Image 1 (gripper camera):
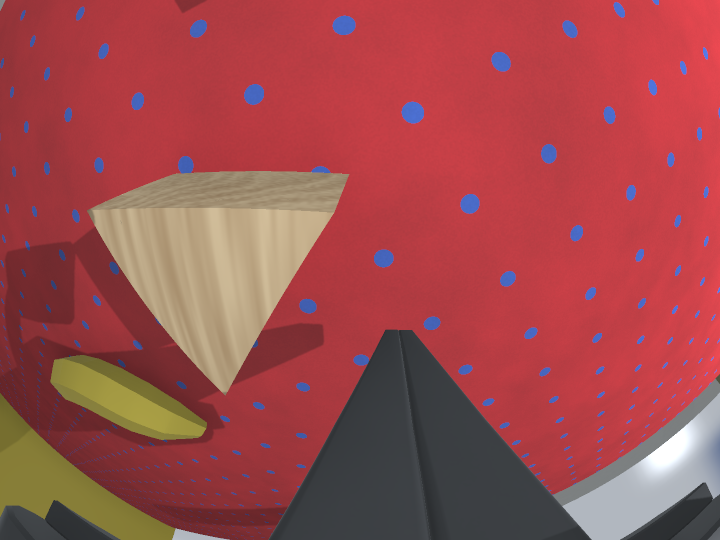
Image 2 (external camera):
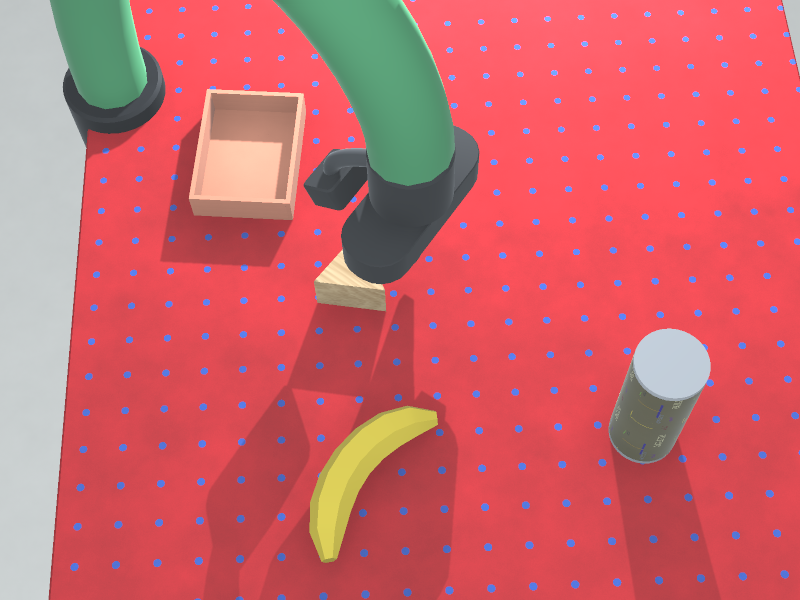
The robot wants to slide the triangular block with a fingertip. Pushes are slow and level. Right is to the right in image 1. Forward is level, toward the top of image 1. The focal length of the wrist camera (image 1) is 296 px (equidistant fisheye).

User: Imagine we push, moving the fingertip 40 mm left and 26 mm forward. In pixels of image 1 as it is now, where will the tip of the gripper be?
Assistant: [248, 257]

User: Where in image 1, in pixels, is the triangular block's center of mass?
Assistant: [229, 250]

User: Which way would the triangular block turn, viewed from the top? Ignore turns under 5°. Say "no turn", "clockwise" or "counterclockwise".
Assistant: no turn
